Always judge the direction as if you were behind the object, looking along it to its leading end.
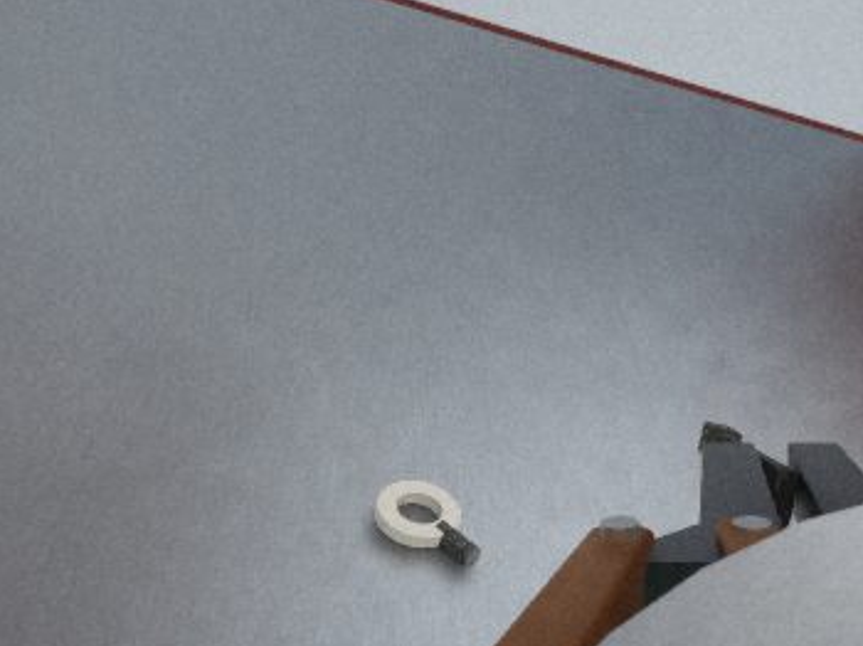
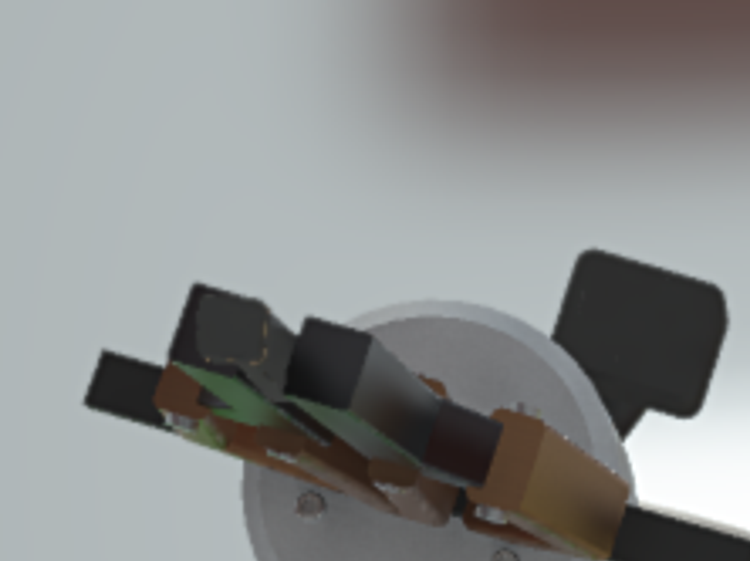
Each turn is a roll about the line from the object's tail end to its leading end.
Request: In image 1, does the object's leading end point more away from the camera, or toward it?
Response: away

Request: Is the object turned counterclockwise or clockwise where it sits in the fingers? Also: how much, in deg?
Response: clockwise, 13 degrees
